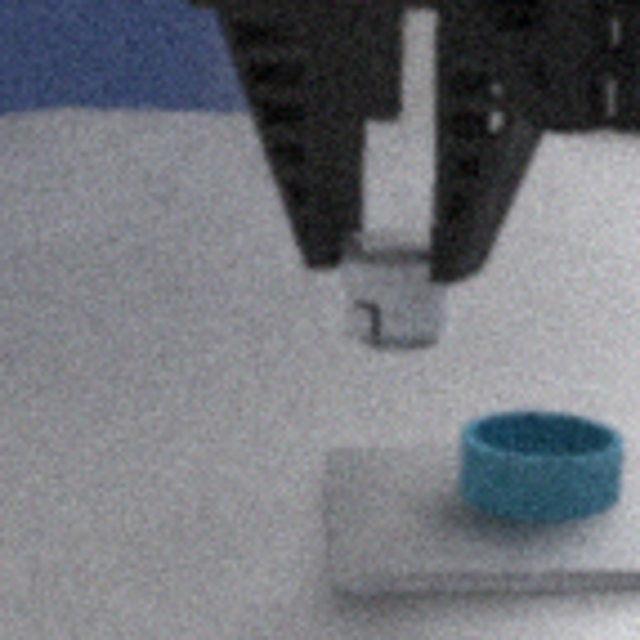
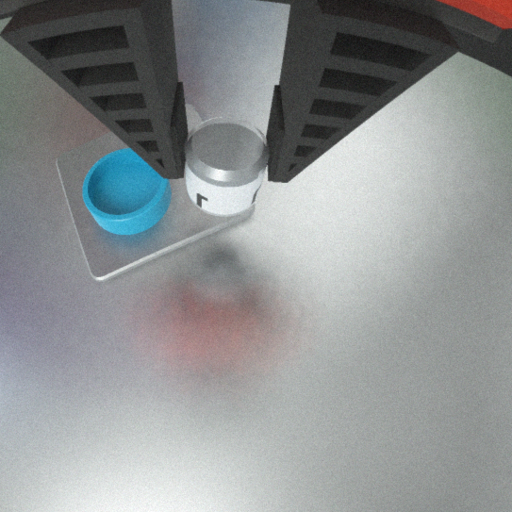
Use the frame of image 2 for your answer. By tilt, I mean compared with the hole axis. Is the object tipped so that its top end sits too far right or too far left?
right
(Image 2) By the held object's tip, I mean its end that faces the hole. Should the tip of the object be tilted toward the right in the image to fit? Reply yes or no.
yes
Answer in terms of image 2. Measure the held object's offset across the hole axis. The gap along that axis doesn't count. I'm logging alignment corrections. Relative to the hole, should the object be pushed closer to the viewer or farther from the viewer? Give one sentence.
It should be pushed farther from the viewer.
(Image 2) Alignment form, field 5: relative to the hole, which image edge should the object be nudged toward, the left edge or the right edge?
Left edge
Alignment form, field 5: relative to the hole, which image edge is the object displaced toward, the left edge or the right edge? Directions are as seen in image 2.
Right edge
